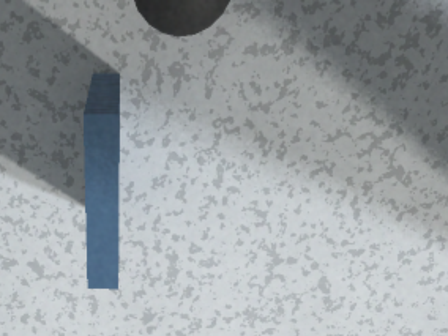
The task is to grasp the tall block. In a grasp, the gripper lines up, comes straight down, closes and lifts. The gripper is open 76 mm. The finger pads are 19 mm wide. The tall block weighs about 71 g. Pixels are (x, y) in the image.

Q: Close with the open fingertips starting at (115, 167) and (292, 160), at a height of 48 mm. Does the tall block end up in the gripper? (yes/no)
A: no
